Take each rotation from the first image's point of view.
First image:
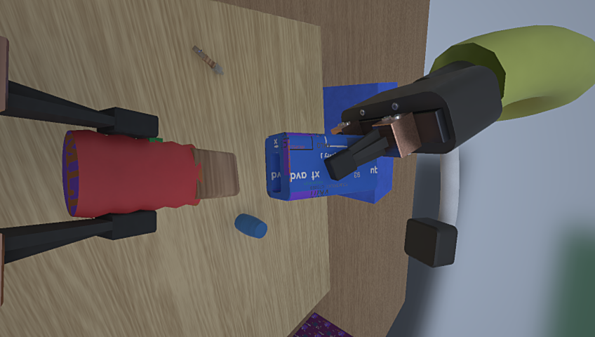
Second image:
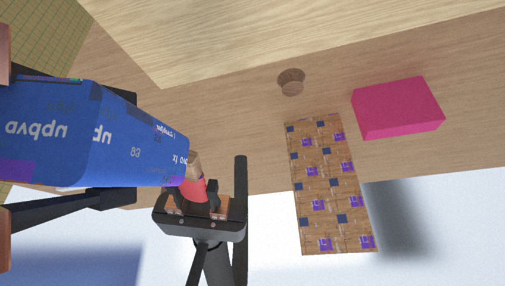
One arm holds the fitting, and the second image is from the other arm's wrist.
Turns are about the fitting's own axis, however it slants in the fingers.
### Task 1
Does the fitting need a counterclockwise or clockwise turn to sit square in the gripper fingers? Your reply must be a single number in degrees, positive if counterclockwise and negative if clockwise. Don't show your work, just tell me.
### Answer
-9

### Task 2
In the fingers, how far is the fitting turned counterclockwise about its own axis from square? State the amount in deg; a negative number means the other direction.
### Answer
+9

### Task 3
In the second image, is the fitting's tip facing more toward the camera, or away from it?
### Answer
Toward
